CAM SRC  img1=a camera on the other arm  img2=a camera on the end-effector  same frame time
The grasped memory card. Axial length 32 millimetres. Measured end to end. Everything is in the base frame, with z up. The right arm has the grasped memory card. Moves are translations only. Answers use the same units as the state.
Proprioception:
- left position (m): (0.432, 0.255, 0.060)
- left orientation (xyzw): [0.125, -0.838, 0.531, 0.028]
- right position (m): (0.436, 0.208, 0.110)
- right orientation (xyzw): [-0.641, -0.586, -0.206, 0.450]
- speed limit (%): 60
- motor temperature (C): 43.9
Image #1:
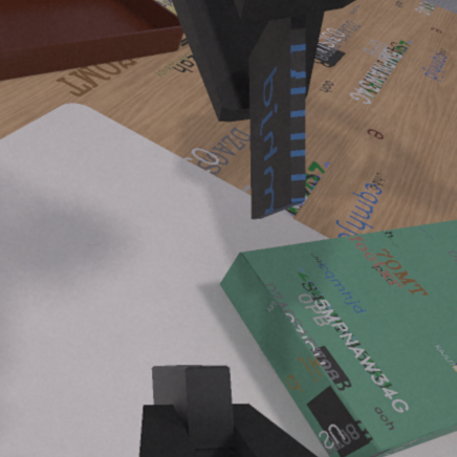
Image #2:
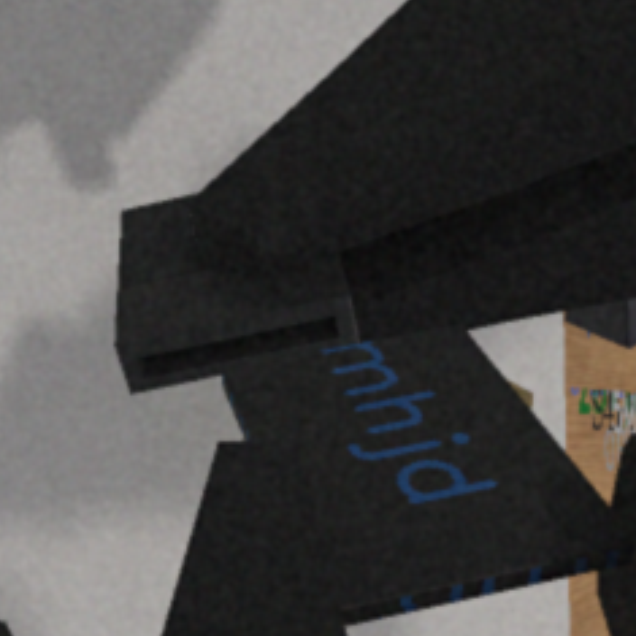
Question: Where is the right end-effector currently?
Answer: (0.436, 0.208, 0.110)
